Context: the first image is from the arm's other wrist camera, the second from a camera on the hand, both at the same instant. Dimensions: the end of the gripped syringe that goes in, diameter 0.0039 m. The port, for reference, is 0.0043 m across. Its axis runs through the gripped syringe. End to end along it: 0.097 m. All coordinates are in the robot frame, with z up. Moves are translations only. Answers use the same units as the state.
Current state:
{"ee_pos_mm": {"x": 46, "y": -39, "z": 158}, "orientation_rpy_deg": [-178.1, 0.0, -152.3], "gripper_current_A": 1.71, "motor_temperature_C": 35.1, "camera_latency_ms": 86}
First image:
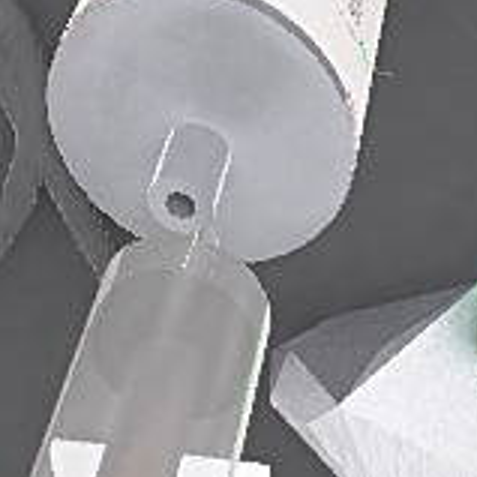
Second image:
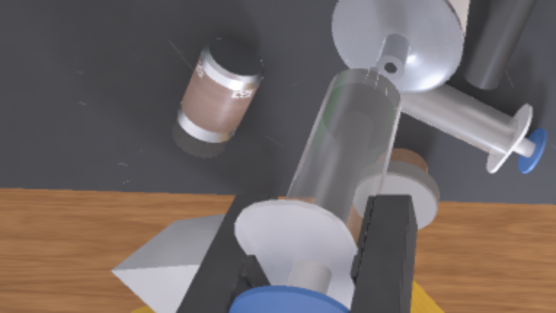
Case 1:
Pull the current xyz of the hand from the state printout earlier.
{"x": 46, "y": -39, "z": 158}
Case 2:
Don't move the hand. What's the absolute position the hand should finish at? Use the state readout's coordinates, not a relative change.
{"x": 46, "y": -39, "z": 158}
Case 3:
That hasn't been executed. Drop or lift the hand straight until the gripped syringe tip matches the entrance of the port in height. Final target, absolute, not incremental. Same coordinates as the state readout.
{"x": 46, "y": -39, "z": 155}
